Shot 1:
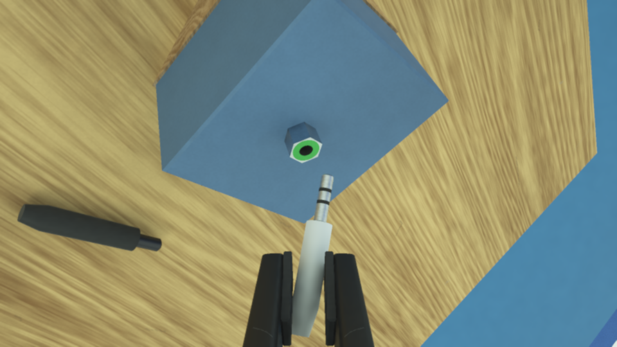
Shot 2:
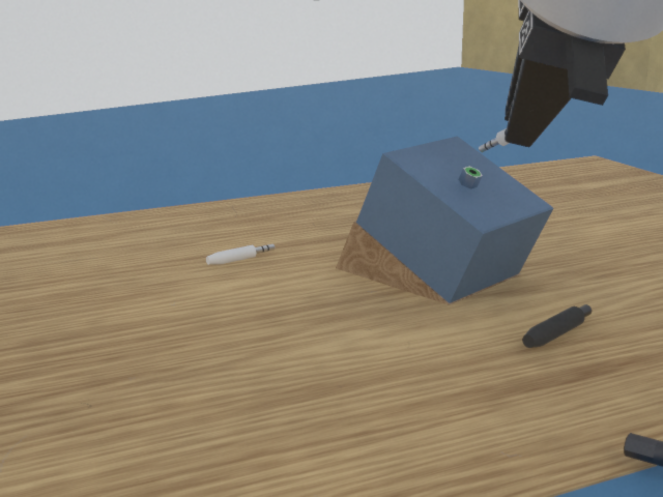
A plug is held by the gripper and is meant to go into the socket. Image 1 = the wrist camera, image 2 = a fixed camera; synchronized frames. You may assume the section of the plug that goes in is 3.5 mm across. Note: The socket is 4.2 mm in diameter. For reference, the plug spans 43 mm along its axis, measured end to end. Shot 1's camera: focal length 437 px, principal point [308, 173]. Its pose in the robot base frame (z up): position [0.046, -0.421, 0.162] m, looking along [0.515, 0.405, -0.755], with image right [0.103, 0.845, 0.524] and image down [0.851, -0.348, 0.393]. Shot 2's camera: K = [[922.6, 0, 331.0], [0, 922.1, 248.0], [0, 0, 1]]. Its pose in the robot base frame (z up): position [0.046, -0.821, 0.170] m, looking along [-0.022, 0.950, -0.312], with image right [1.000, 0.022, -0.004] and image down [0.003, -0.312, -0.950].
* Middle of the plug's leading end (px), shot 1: [327, 175]
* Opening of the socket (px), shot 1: [306, 150]
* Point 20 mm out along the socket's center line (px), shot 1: [325, 201]
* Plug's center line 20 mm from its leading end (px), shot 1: [315, 245]
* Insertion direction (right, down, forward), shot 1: [-0.27, -0.71, 0.65]
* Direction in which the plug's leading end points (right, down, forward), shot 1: [0.18, -0.94, 0.30]
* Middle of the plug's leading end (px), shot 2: [480, 149]
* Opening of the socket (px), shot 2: [472, 171]
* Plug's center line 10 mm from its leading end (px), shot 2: [495, 142]
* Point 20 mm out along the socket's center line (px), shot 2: [488, 138]
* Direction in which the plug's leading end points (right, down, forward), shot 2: [-0.61, 0.29, 0.74]
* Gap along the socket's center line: 11.4 mm
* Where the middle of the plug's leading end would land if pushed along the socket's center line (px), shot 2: [471, 168]
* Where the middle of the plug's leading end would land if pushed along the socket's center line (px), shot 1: [316, 147]
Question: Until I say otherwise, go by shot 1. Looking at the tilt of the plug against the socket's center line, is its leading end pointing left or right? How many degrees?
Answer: 30 deg right
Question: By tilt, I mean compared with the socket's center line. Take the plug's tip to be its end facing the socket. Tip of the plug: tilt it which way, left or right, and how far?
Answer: 30° to the left
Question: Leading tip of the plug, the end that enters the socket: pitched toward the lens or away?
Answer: Toward the lens
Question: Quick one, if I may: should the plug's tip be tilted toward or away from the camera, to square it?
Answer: Away
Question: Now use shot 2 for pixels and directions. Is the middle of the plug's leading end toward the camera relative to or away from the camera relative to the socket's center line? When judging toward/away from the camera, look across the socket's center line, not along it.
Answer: Away
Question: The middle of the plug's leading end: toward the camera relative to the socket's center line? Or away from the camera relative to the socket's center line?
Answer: Away
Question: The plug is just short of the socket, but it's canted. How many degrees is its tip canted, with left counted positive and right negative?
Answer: +31°
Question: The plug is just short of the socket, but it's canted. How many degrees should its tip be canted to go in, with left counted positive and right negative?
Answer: -31°
